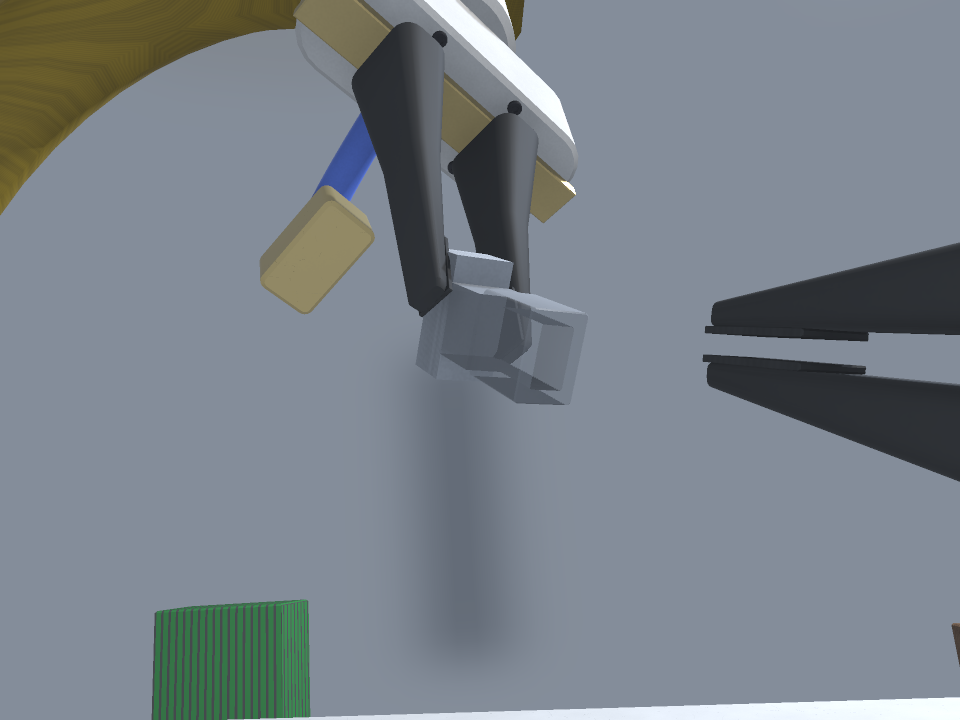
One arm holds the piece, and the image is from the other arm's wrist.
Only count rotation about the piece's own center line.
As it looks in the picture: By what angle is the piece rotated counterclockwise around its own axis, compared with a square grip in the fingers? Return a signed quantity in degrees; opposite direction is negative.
+25
